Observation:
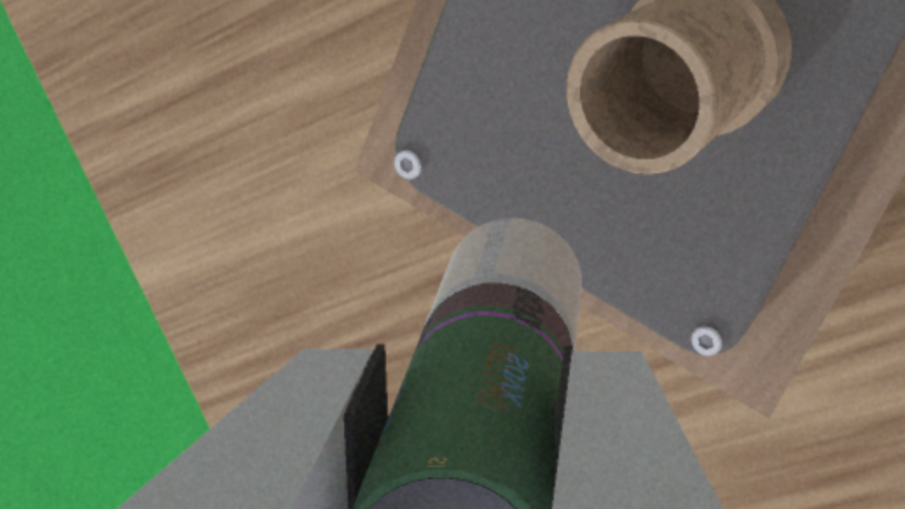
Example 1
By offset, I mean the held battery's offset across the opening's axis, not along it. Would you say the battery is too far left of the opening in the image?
Yes
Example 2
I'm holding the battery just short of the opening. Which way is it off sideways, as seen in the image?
Left.
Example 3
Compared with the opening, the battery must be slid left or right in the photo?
Right
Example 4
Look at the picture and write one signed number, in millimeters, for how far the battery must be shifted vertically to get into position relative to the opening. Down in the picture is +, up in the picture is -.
-19.4 mm
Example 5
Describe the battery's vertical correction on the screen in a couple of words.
Move it up
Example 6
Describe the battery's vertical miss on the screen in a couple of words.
Too far down
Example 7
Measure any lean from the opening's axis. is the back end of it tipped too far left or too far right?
right
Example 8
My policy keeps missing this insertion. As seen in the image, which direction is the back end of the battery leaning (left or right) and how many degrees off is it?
Right, 20 degrees
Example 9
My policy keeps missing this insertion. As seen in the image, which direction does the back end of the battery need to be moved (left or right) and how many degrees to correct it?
Left, 20 degrees
